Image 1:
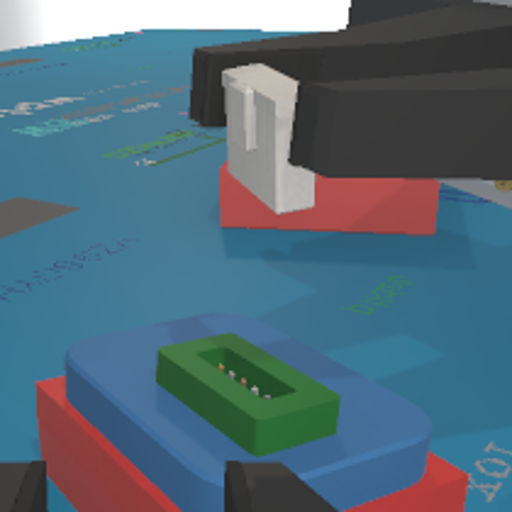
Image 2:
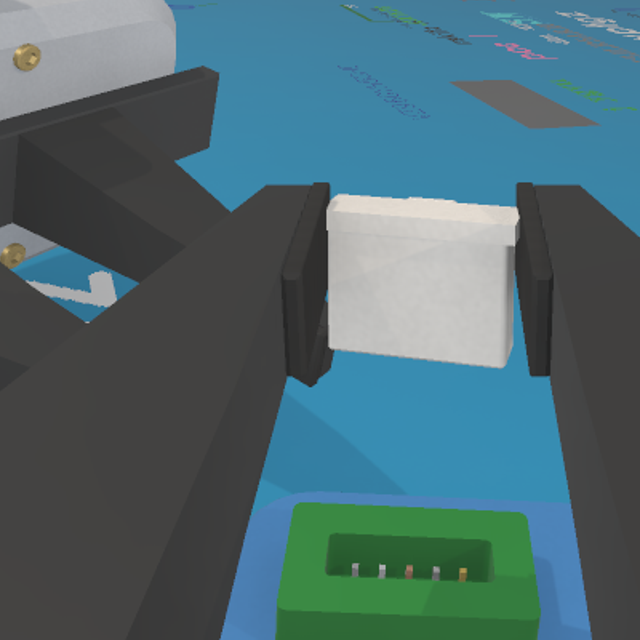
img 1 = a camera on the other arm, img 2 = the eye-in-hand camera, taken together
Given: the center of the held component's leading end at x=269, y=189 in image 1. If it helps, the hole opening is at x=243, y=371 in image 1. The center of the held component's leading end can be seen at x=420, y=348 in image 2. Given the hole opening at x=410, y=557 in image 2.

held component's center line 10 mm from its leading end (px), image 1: x=268, y=116
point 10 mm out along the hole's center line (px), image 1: x=248, y=309
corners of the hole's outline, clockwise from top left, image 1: x=193, y=353, x=225, y=346, x=298, y=391, x=265, y=400
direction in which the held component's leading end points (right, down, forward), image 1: [0.08, 0.85, 0.52]
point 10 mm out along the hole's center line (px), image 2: x=416, y=482
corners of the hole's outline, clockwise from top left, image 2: x=329, y=532, x=491, y=540, x=495, y=582, x=324, y=575
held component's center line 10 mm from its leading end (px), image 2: x=421, y=252
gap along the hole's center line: 0.0275 m
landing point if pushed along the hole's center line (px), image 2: x=402, y=567
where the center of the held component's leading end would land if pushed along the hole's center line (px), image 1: x=254, y=371
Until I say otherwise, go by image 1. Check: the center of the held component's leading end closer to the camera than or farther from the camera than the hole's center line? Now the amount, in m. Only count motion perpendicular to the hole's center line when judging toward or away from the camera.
0.0002 m farther
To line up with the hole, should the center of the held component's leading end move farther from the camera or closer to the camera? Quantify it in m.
0.0002 m closer
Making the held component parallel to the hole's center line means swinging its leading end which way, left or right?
left
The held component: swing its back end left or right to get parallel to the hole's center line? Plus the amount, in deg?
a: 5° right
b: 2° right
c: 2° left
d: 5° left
a
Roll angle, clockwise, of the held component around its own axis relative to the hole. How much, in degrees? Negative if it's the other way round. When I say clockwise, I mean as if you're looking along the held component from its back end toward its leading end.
15
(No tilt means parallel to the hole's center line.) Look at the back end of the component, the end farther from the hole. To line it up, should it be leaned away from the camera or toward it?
Away
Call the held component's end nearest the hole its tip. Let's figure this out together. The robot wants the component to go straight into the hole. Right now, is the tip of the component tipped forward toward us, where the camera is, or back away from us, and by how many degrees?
Back away from us, 8 degrees.
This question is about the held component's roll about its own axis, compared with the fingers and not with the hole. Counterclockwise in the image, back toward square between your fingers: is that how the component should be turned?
Yes
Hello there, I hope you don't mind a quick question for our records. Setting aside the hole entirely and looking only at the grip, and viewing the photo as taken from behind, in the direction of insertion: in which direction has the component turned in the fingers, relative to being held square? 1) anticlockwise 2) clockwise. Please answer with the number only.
2
